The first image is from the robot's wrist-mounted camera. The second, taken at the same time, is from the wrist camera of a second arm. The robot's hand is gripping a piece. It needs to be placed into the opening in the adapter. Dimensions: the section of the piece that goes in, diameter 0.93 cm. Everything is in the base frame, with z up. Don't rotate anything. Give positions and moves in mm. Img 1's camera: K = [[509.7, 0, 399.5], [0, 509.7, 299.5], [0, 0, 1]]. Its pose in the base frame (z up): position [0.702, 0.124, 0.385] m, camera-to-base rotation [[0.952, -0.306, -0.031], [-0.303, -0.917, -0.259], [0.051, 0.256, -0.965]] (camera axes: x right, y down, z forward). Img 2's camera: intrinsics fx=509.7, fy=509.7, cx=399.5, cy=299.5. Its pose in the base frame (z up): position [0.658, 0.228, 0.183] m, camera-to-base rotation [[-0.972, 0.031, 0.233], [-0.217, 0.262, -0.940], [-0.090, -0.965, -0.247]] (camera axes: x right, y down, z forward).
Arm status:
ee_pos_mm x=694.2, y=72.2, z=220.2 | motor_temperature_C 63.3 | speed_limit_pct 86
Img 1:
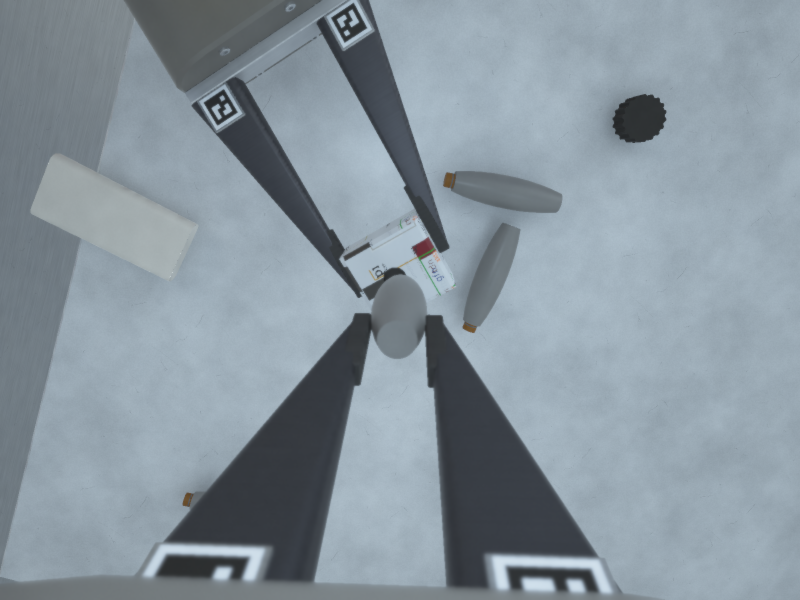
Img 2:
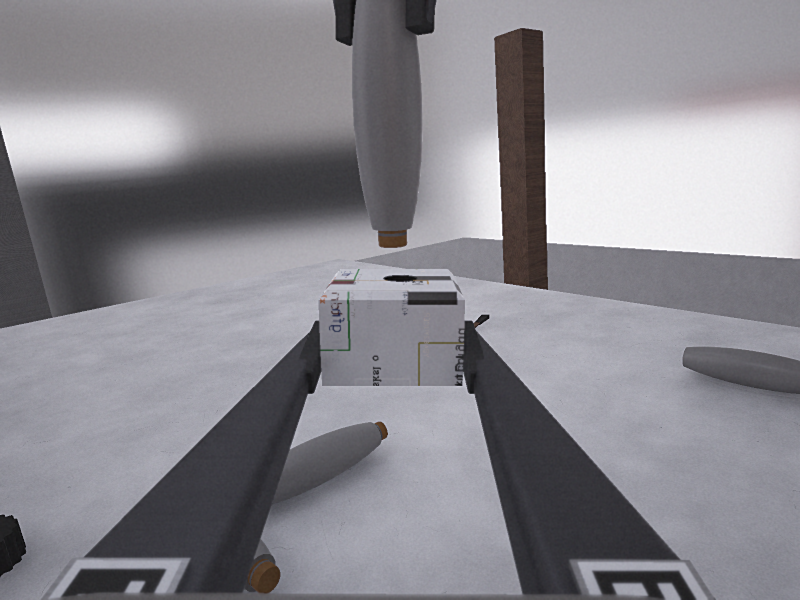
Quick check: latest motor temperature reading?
63.3 C
